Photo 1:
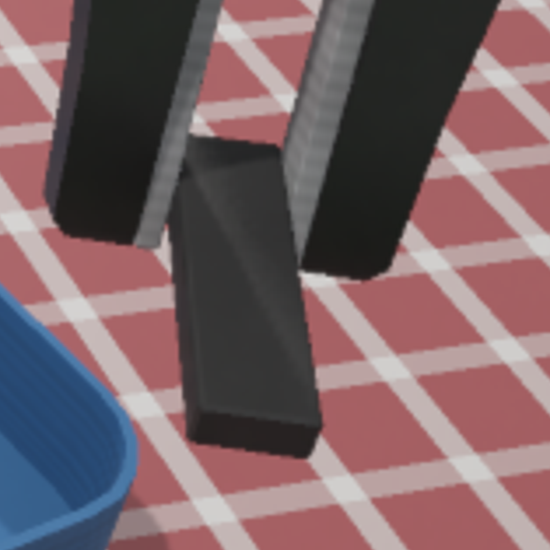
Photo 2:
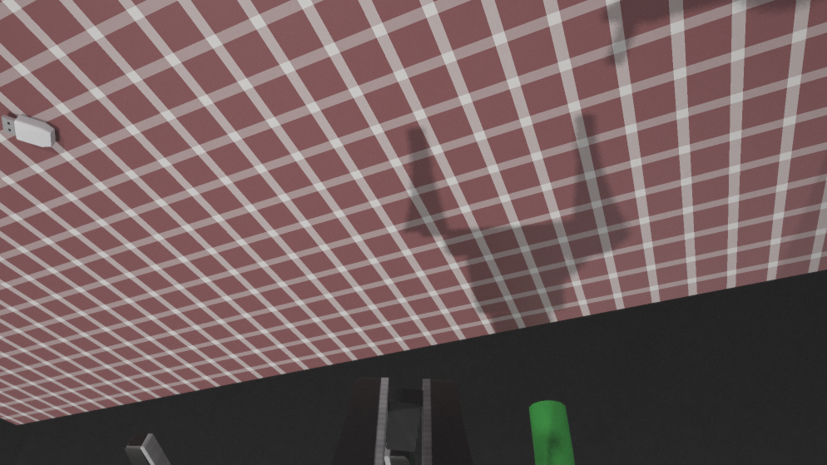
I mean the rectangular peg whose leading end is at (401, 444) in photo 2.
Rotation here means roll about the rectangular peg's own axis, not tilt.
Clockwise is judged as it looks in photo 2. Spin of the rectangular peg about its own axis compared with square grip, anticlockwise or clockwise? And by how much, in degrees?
Clockwise, 2.9 degrees
